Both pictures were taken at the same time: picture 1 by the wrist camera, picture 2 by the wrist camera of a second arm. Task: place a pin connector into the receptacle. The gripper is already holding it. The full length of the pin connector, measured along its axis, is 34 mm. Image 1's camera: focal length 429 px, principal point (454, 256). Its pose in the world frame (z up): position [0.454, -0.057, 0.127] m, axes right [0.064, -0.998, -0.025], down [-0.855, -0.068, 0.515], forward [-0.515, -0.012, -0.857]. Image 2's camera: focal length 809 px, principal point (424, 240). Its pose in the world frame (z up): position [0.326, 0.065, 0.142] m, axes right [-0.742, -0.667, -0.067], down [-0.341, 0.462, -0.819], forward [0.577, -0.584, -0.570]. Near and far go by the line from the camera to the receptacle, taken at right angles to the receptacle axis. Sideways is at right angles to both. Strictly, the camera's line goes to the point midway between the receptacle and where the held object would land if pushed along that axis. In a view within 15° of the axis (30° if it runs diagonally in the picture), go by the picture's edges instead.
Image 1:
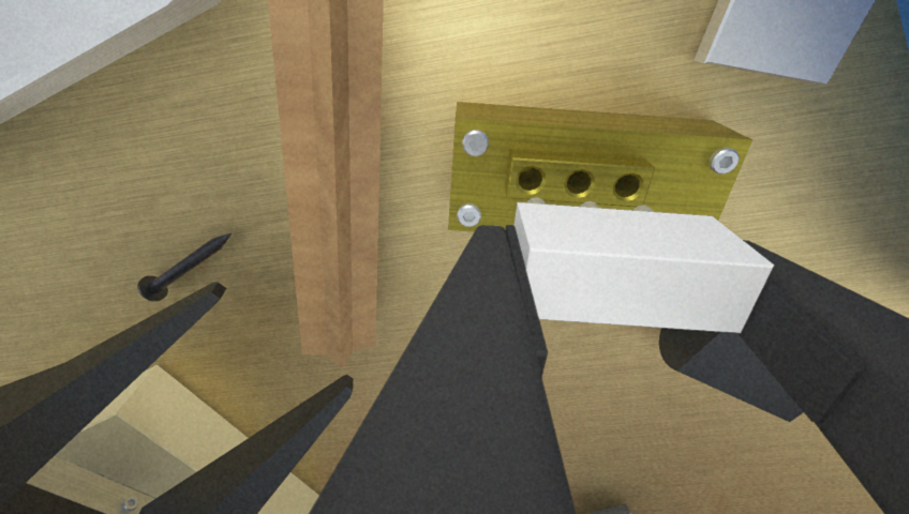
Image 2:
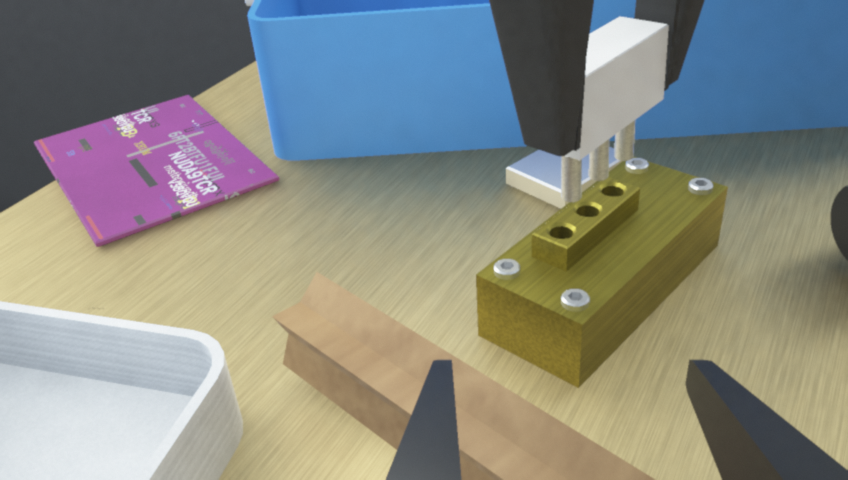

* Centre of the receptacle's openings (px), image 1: (579, 183)
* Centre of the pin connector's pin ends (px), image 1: (588, 211)
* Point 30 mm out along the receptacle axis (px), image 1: (616, 243)
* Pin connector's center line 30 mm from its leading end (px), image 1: (633, 281)
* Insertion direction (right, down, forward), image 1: [0.03, -0.51, 0.86]
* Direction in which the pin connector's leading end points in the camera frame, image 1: [0.03, -0.48, 0.88]
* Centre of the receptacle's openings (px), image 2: (587, 209)
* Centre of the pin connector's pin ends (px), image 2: (598, 176)
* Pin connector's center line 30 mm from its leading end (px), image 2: (601, 60)
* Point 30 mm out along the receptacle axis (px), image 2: (594, 102)
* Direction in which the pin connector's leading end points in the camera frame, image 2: [0.10, 0.83, 0.55]
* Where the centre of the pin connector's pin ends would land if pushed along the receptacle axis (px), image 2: (596, 212)
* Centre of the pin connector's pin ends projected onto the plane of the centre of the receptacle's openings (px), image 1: (577, 192)

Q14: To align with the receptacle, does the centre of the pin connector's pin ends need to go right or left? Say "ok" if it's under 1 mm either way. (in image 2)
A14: Left

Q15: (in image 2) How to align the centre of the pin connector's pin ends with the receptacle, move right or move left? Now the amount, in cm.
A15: Left, 0.21 cm

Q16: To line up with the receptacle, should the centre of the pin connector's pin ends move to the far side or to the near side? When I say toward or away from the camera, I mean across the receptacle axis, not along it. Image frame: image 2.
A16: Far side

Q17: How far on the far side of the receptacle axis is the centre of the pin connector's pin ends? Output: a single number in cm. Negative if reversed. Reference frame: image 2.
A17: -0.11

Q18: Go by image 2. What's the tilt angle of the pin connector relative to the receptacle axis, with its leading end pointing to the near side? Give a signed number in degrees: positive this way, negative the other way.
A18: +1
